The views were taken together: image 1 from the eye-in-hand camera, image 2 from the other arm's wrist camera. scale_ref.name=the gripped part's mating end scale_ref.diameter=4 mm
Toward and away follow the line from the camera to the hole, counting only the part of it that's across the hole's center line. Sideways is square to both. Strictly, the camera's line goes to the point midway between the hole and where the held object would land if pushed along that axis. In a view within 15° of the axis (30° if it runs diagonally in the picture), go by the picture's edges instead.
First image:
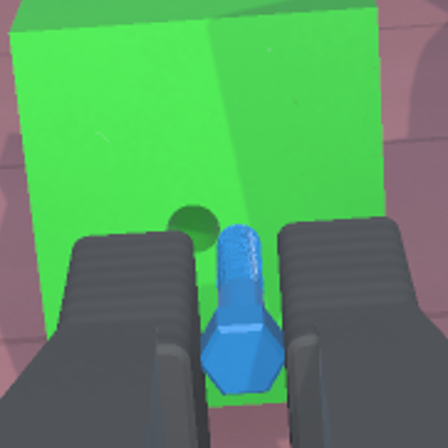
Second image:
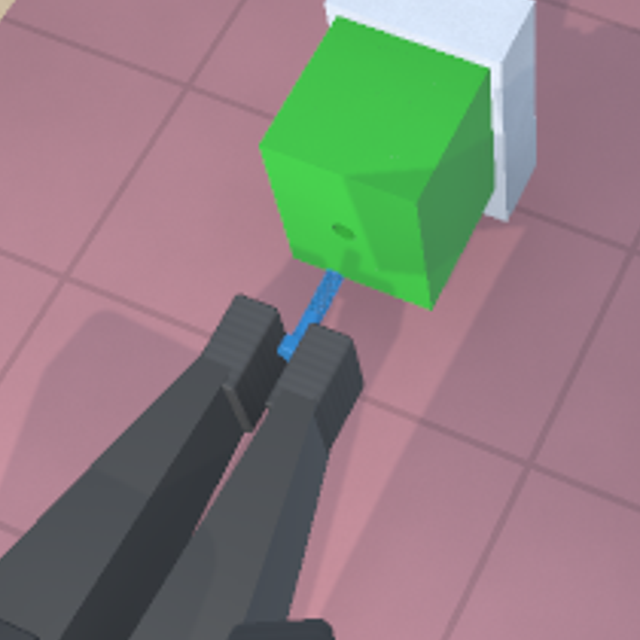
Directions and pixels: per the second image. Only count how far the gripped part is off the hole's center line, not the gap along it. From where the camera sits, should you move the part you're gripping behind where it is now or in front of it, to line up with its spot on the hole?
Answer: Behind
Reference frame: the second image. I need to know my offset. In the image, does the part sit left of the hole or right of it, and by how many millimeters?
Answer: Right of it, 3 mm
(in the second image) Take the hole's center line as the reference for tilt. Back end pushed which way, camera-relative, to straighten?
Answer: Toward the camera.
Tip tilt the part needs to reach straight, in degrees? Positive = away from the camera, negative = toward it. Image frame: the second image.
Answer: +2°
